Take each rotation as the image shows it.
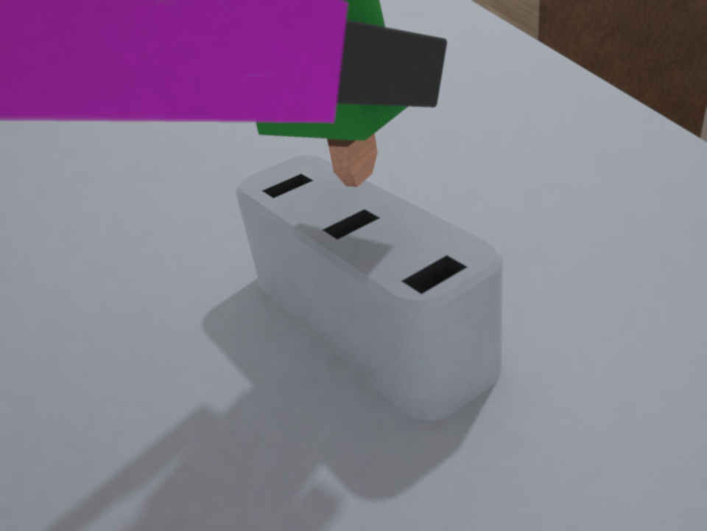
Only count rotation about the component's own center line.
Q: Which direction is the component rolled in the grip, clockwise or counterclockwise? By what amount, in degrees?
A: counterclockwise, 10 deg
